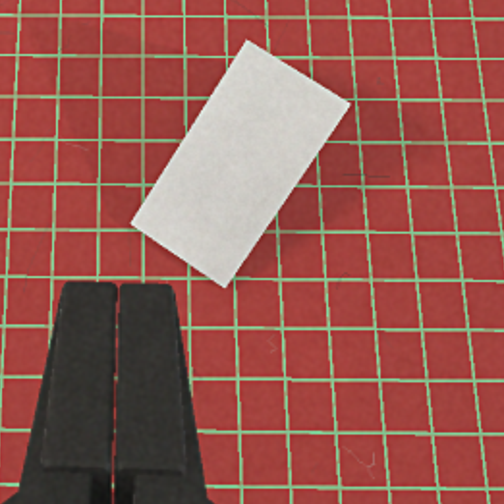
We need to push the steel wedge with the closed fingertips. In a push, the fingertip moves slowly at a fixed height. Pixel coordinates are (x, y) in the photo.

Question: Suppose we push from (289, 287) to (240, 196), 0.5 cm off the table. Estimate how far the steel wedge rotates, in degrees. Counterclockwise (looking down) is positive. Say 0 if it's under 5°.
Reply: -30

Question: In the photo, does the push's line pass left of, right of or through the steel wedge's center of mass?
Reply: Left of it

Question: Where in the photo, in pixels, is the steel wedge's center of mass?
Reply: (246, 144)

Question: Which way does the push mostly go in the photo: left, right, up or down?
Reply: up
